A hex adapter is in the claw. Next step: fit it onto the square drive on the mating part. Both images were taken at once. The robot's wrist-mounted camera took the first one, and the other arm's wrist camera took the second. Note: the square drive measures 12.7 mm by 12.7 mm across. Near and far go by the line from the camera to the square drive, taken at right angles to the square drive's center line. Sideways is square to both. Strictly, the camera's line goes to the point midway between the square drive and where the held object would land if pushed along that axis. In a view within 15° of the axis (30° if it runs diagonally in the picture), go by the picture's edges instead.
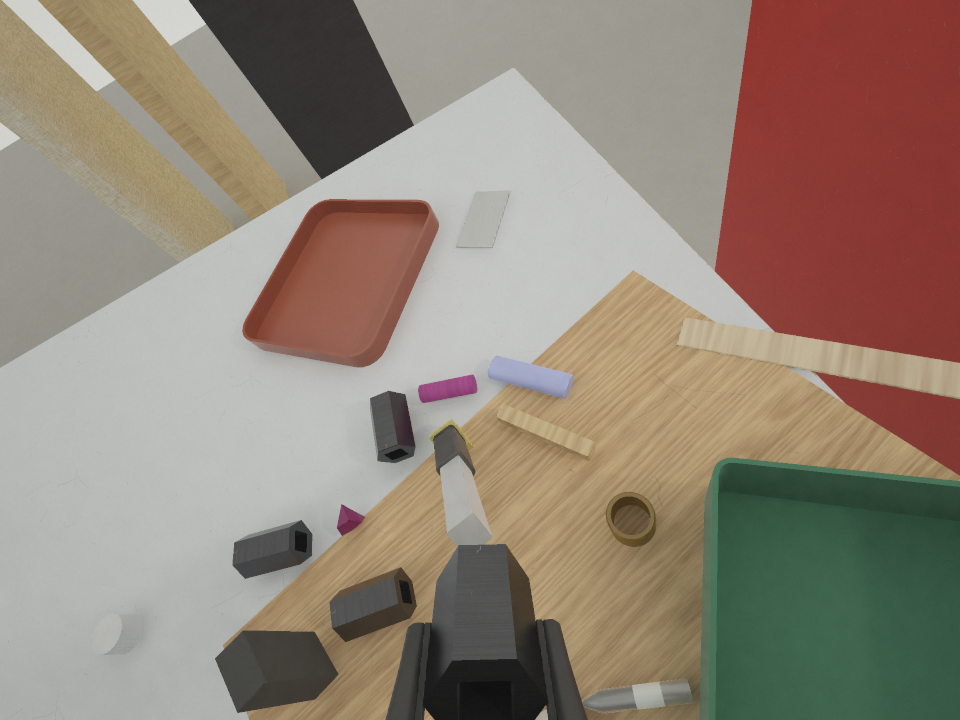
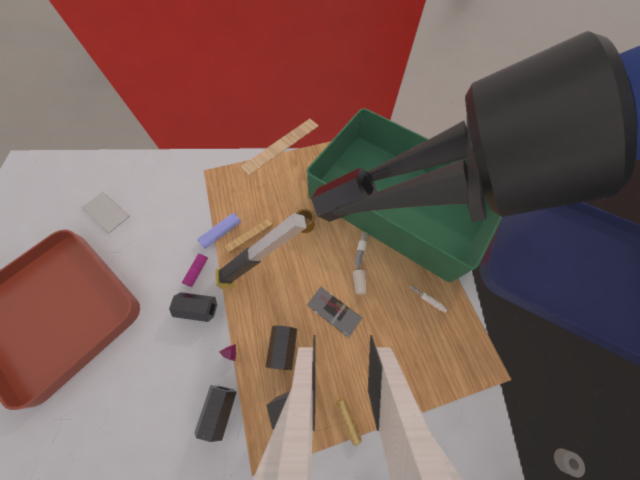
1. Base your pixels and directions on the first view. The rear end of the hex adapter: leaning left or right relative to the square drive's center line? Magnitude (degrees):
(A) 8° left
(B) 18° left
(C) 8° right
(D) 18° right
A
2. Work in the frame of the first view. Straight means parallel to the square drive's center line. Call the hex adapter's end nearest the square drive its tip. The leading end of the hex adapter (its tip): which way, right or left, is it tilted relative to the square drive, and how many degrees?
Right, 8°
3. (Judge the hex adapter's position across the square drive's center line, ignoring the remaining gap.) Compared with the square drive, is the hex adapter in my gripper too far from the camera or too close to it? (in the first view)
It's too far from the camera.
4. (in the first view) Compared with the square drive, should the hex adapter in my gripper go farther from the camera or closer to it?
It should go closer to the camera.
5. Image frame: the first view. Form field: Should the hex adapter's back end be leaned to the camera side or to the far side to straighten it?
The back end should be leaned 8° to the camera side.
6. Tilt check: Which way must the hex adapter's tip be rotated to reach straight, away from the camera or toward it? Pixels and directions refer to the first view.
The tip must be rotated 8° away from the camera.
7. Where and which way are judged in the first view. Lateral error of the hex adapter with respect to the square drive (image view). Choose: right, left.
Right
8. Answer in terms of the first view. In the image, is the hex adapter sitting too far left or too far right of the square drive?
Right
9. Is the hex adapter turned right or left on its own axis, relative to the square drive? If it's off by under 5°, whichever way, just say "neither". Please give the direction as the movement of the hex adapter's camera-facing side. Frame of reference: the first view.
right
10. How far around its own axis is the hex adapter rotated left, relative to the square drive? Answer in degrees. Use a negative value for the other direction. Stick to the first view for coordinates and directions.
-35
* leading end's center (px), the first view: (482, 578)
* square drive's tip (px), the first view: (469, 535)
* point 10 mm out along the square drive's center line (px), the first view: (472, 547)
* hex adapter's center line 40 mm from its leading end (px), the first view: (485, 691)
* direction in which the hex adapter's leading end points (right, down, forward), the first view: [-0.02, -0.26, 0.96]
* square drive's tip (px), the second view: (299, 220)
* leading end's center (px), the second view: (323, 205)
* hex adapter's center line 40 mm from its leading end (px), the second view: (363, 188)
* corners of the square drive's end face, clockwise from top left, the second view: (293, 213), (304, 216), (306, 228), (295, 225)
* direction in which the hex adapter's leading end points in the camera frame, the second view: [-0.74, 0.23, 0.64]
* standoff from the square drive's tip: 28.6 mm
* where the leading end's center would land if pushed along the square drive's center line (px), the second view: (301, 221)
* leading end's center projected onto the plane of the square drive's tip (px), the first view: (473, 539)
